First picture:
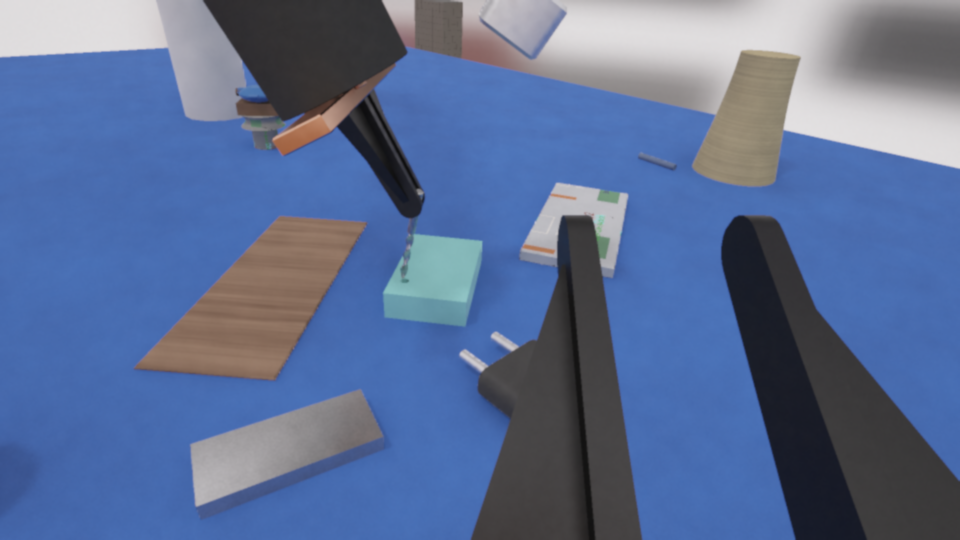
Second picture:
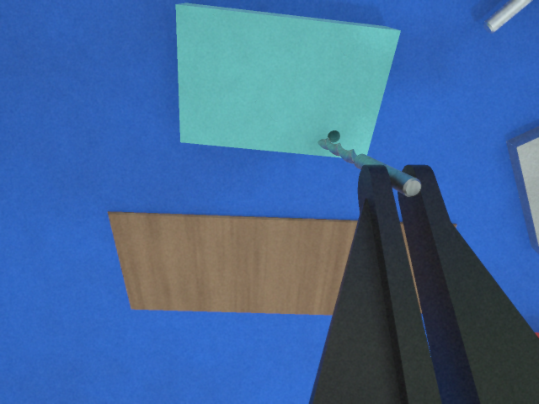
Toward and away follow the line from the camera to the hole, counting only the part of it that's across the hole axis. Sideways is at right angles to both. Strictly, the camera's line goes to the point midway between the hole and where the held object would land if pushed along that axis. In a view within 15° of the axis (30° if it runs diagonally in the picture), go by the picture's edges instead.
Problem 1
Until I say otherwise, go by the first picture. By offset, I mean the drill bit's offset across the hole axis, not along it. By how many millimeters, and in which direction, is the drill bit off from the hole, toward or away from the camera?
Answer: 3.7 mm away from the camera
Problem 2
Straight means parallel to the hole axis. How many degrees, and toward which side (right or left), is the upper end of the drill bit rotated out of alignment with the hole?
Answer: 9.3° to the right
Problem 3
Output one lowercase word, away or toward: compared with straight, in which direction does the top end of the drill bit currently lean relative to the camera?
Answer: toward
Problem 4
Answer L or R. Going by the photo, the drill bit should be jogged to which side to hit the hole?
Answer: R
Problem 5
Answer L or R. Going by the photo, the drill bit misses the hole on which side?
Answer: L
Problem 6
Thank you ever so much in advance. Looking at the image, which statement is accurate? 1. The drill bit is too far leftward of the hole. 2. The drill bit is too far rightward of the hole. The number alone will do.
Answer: 1
